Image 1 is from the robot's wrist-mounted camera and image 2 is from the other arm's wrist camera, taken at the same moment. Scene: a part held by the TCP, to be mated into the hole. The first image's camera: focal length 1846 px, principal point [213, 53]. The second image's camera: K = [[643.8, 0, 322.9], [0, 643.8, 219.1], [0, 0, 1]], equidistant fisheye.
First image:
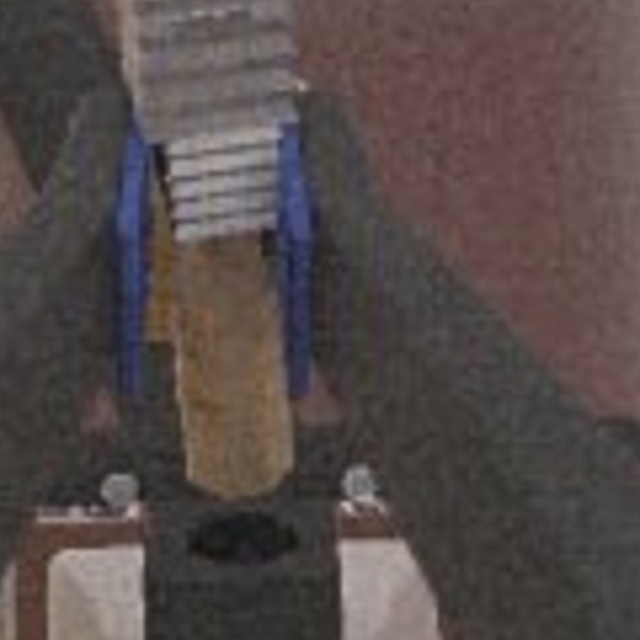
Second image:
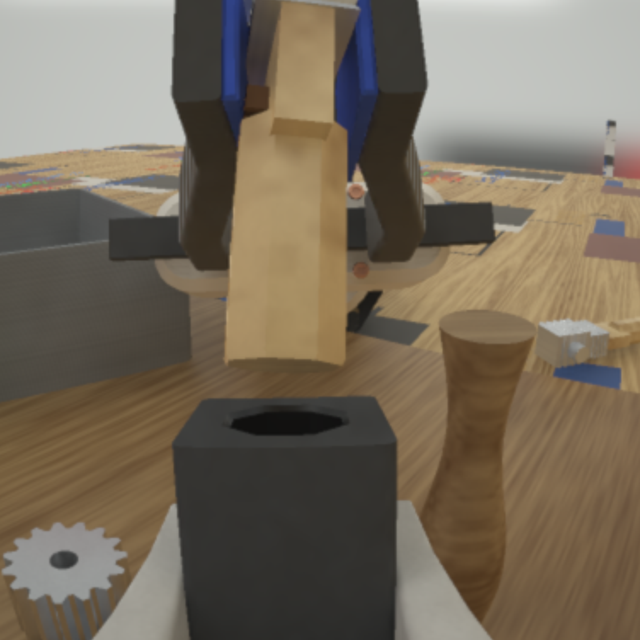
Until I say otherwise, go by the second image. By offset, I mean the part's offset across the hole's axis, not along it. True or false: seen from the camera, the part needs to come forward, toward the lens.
False

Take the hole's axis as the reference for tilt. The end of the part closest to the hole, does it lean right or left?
It leans left.

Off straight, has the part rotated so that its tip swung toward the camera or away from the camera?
Toward the camera

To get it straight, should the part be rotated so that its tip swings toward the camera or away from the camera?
Away from the camera
